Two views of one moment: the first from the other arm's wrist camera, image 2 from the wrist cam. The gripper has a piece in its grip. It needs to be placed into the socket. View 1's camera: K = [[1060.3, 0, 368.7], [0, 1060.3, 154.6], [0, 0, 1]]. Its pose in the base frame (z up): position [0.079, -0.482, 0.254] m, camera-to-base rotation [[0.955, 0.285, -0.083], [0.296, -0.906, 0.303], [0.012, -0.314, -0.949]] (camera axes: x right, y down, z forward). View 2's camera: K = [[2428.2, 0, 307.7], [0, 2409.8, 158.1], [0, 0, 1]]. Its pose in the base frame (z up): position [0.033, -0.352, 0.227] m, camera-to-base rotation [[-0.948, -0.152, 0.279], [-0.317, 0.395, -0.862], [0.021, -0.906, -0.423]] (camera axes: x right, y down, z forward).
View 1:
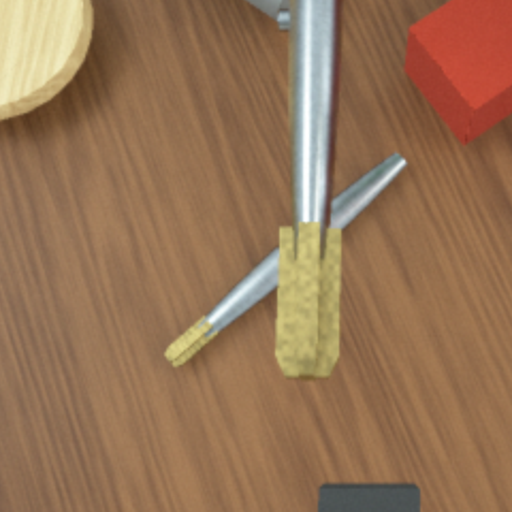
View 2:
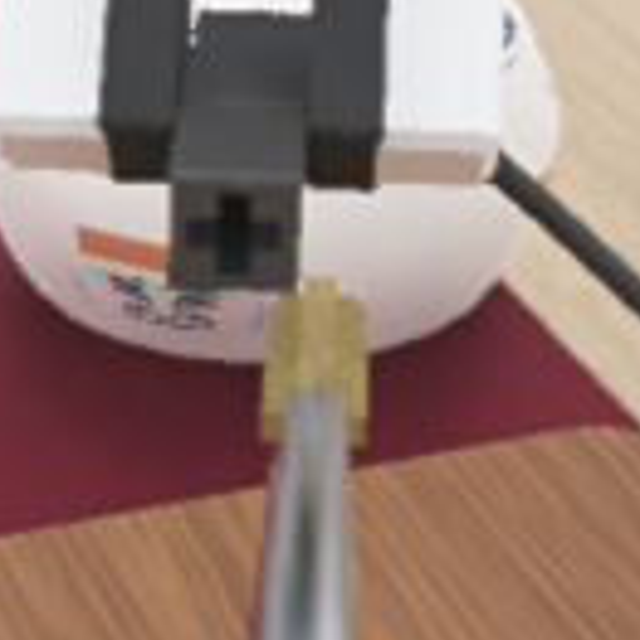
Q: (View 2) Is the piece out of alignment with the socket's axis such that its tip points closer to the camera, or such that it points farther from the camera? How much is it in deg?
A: Closer, 3 degrees

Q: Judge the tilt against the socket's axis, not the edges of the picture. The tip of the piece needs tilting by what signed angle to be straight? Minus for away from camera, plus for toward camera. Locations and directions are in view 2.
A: -3°

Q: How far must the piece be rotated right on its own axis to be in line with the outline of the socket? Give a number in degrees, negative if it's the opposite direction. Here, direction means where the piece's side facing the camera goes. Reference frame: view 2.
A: 0

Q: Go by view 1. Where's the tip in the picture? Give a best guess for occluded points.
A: (307, 377)

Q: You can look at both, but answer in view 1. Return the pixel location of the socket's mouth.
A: (369, 482)

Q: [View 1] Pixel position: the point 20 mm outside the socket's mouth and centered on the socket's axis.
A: (369, 255)

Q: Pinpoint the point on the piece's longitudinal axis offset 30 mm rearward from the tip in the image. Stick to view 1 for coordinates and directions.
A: (314, 70)

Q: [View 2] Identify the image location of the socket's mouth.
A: (233, 235)

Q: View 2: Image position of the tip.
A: (319, 303)

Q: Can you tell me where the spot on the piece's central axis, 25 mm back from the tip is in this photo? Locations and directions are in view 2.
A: (307, 553)

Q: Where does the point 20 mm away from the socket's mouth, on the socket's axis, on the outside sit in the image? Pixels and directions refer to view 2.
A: (215, 389)

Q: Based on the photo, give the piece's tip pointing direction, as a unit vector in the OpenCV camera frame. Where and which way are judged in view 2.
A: [0.03, -0.45, 0.89]

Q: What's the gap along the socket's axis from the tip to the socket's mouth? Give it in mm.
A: 8.9 mm

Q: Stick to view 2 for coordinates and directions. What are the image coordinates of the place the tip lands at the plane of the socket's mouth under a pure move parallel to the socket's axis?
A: (321, 239)

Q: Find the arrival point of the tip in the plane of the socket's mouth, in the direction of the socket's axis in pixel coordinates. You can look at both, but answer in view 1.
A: (305, 482)
